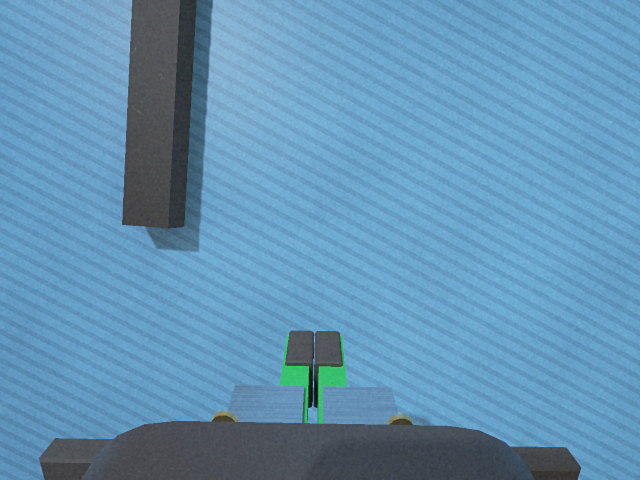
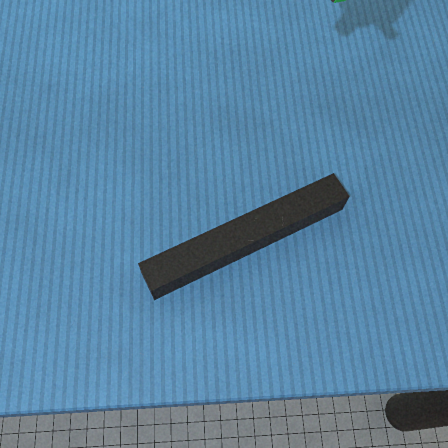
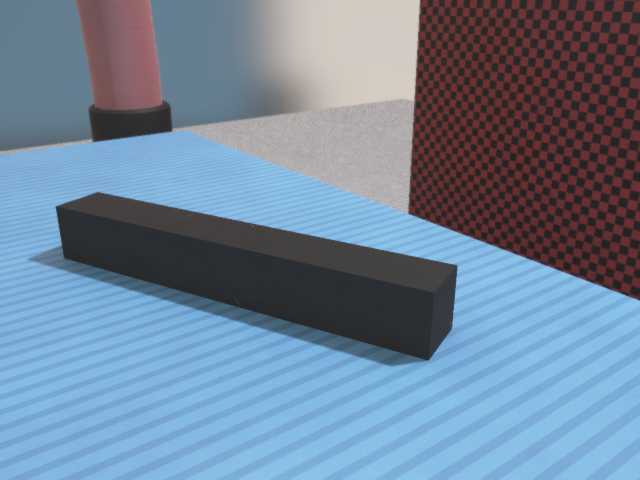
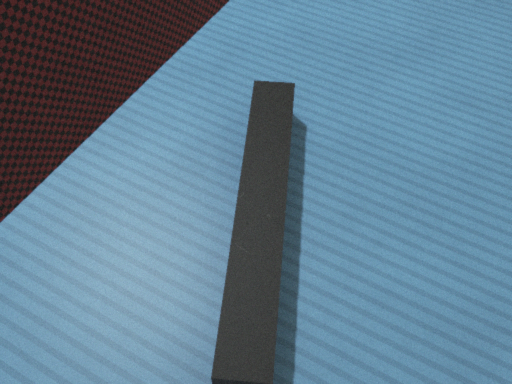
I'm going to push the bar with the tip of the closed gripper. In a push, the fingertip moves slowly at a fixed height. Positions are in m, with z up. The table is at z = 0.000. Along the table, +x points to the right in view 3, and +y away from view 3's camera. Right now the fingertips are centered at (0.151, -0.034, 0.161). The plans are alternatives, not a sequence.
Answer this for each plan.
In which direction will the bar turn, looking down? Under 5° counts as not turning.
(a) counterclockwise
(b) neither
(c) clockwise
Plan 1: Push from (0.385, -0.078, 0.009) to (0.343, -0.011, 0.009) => a
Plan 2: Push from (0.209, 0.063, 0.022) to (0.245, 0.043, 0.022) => b
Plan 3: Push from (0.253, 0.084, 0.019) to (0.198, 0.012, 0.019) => a
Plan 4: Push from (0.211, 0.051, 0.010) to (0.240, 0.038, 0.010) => b
